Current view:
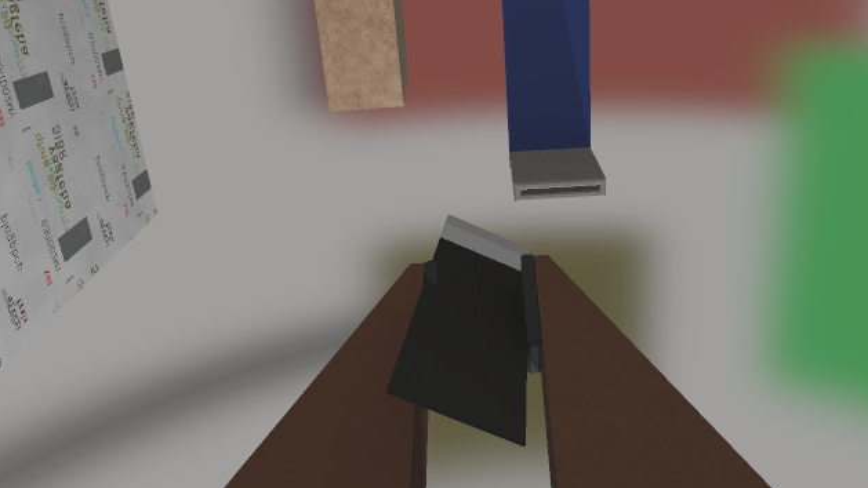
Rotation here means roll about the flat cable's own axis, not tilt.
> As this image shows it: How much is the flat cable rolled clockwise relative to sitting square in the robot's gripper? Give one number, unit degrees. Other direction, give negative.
27
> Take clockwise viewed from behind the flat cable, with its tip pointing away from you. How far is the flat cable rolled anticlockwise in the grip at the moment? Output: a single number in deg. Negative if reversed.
-27
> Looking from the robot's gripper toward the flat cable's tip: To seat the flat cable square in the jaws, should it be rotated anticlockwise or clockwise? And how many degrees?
Anticlockwise, 27 degrees
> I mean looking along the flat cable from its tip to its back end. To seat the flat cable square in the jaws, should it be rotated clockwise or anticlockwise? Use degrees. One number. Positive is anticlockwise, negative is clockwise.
-27
